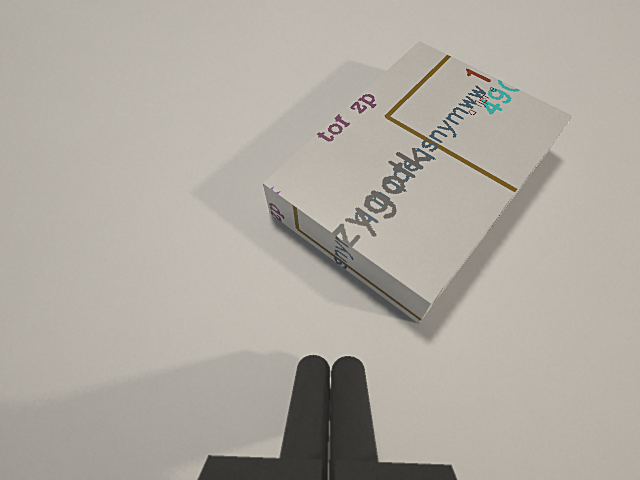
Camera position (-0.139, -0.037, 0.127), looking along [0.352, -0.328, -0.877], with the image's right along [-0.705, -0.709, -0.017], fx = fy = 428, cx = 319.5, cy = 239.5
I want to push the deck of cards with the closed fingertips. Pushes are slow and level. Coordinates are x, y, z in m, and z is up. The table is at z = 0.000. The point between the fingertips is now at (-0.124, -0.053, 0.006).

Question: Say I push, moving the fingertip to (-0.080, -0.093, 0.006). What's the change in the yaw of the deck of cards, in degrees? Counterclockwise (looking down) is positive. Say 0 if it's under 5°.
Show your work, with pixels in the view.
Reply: The push goes from (330, 384) to (321, 201).
In the view, it goes mostly up.
The center of mass is at (419, 165). Projected to the push's height, it's at (417, 169).
The push's line passes left of the center of mass.
Pushing up, left of the center of mass, turns it clockwise.
Answer: -19
